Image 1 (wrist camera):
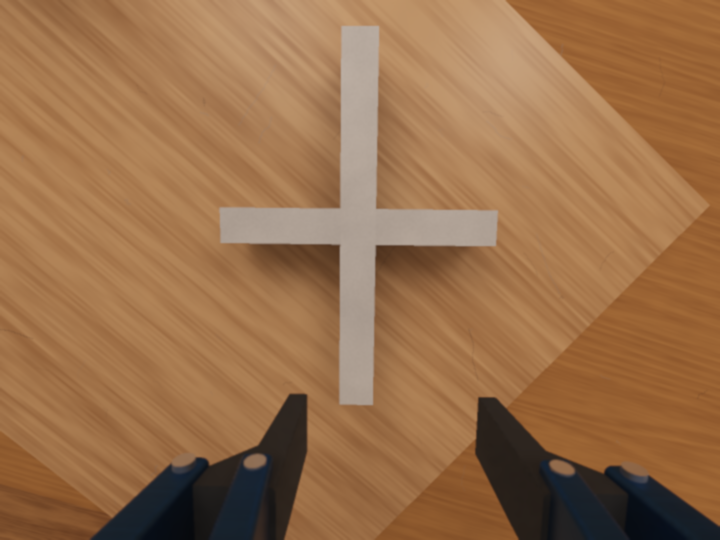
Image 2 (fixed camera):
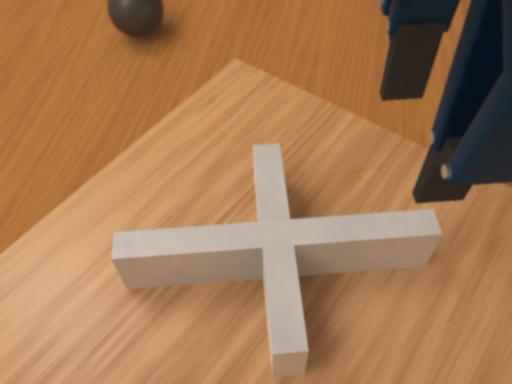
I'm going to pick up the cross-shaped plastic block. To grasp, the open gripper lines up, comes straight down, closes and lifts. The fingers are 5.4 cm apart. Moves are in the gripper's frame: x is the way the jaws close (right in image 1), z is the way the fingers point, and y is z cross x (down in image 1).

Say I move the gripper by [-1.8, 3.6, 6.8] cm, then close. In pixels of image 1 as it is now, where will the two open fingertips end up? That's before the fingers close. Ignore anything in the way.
[293, 416] and [396, 418]

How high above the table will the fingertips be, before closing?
1.2 cm

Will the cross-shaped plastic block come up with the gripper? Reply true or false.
false

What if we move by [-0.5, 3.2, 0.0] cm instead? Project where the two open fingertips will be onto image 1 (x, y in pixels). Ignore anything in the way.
[292, 513] and [456, 517]

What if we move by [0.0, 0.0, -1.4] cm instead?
[299, 450] and [493, 454]
